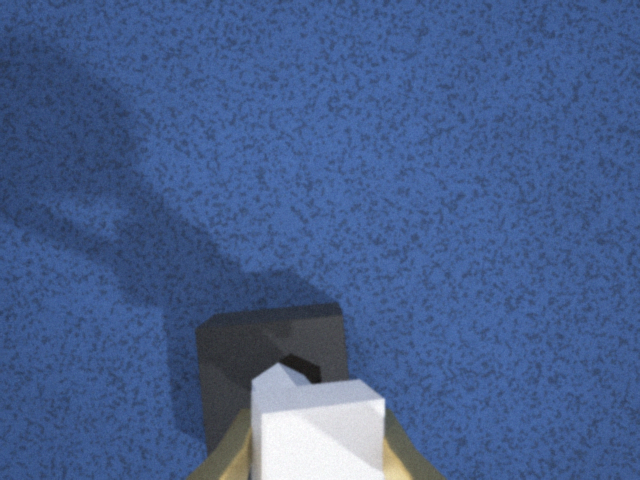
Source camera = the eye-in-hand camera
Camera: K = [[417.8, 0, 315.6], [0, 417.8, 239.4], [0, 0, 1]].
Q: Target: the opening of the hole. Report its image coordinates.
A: (293, 385)

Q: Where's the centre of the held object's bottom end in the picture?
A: (277, 392)

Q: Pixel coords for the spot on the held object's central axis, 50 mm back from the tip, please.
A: (315, 454)

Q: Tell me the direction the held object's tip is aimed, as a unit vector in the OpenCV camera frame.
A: [-0.30, 0.00, 0.95]

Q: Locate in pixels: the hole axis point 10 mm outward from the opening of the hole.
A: (292, 394)

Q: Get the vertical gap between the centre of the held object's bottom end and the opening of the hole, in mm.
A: 11.5 mm

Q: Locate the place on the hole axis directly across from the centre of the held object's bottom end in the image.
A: (291, 396)

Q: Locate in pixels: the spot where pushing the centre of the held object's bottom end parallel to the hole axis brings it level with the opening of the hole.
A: (280, 382)

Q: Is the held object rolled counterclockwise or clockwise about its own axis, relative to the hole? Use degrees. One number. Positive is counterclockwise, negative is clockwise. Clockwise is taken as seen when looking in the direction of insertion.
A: -6

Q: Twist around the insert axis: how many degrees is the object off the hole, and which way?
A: 6°, clockwise

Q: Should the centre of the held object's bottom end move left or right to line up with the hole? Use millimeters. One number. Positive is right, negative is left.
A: 5.8

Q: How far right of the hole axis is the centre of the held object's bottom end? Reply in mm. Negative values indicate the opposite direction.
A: -5.8

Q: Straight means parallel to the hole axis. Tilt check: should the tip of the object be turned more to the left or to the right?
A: right

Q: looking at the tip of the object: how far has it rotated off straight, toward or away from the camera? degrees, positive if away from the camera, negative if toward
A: +4°

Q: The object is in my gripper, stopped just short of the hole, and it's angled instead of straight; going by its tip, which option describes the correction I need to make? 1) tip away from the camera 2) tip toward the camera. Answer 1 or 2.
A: 2
